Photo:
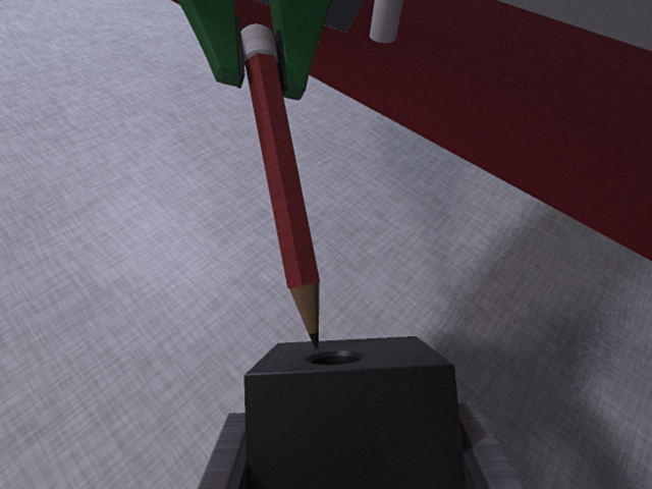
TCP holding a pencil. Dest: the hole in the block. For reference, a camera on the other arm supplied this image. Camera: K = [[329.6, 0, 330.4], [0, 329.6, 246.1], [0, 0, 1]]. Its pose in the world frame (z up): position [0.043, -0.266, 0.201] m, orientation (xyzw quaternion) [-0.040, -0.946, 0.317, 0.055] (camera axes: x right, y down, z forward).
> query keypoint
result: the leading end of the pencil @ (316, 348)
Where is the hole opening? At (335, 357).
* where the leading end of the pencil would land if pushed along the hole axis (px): (316, 349)

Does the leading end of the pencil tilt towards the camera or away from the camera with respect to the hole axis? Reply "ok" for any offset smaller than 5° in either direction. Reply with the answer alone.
ok

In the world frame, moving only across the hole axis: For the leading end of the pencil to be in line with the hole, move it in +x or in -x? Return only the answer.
-x

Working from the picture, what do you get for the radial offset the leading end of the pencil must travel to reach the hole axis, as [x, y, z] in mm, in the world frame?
[-3.9, 6.4, 10.6]

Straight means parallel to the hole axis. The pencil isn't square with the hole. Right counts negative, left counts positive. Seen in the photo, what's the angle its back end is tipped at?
8°

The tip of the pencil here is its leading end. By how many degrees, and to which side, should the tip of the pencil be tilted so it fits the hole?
8° to the left

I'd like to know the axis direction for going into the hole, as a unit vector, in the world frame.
[0.00, 0.86, -0.51]
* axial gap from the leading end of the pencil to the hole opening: 0.2 mm

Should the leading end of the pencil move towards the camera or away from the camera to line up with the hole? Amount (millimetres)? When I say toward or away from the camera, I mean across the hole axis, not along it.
towards, 12.0 mm

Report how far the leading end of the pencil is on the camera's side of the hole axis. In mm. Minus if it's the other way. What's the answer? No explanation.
-12.0
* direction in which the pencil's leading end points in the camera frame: [0.20, 0.98, -0.08]
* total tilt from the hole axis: 8°
